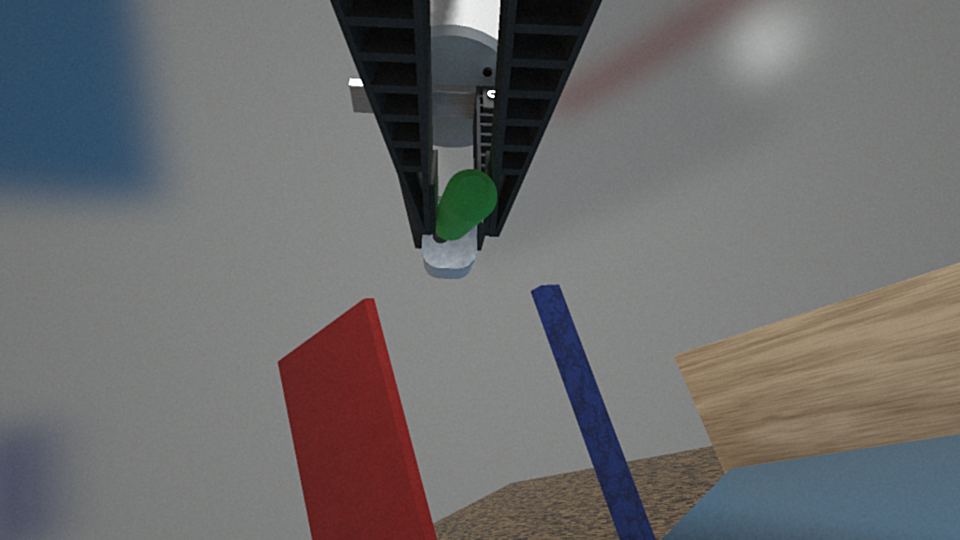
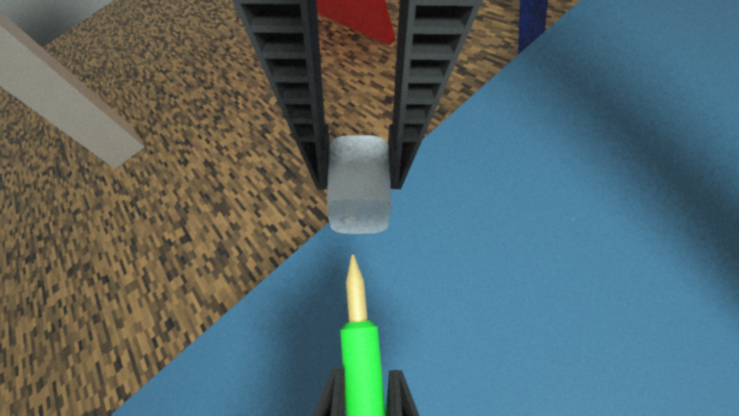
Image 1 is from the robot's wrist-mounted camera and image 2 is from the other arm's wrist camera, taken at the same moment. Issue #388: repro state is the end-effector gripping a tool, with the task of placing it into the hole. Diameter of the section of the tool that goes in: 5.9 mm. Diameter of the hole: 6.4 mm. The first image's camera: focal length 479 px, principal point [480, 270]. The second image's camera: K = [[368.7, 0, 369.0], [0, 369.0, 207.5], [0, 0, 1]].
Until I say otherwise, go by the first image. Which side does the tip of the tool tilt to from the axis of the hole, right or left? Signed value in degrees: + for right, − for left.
-5
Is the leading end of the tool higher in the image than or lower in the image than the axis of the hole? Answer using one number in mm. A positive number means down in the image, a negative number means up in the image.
+1.5
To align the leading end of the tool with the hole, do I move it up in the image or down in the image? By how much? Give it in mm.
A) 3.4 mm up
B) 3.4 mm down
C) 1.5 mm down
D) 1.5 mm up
D
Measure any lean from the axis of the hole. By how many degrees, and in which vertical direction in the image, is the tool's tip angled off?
8° up
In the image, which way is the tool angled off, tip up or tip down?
Tip up
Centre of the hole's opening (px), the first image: [440, 235]
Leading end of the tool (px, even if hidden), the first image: [444, 231]
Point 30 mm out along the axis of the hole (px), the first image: [441, 212]
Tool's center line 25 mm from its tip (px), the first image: [451, 221]
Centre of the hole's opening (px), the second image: [349, 220]
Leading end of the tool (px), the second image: [352, 255]
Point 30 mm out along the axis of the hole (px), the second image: [348, 308]
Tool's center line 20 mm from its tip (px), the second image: [357, 316]
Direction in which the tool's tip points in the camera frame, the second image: [-0.10, -0.95, 0.30]
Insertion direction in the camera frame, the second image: [-0.02, -0.90, 0.43]
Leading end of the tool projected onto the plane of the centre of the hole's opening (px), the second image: [352, 221]
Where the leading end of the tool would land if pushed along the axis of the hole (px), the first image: [443, 239]
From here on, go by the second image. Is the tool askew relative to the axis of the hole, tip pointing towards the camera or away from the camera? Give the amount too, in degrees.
8° towards
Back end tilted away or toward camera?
away
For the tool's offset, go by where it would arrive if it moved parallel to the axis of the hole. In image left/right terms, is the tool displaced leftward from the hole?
No
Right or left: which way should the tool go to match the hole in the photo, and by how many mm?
Left, 1.3 mm
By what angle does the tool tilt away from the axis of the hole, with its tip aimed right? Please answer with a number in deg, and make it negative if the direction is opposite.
-5
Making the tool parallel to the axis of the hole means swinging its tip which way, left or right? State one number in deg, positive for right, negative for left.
+5
